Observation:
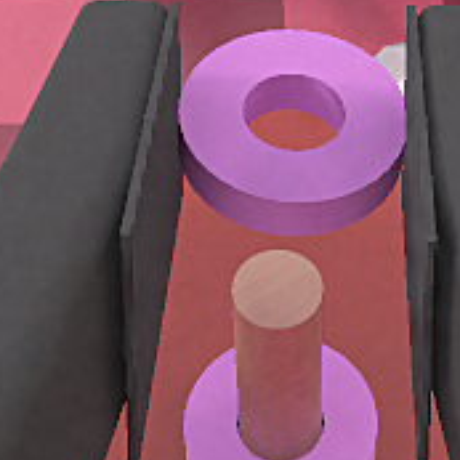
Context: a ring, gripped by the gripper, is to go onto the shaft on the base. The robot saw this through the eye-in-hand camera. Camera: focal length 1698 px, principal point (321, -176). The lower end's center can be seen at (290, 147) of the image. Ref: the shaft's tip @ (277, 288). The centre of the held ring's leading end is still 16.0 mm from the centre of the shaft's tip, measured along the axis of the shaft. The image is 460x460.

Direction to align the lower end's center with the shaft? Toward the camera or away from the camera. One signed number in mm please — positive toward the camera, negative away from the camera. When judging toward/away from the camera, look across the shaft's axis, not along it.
3.4

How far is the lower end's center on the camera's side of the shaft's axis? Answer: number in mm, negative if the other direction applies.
-3.4

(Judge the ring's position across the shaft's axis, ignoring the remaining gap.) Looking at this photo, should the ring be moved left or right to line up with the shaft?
It should be moved left.

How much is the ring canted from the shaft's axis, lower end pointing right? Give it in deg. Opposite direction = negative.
-4

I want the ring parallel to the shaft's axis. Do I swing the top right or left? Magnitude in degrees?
4° left

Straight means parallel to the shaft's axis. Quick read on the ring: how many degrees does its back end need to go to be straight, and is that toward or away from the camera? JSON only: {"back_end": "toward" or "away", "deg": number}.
{"back_end": "toward", "deg": 4}

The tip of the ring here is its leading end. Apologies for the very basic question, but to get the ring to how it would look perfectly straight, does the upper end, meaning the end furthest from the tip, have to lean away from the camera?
No

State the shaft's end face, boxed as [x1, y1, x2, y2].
[232, 250, 322, 328]

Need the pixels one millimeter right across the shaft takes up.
11.2

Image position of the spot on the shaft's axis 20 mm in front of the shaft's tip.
(274, 151)

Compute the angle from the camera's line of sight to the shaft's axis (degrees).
33

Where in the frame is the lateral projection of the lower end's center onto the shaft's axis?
(274, 180)

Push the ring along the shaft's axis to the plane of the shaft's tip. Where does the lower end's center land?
(292, 255)
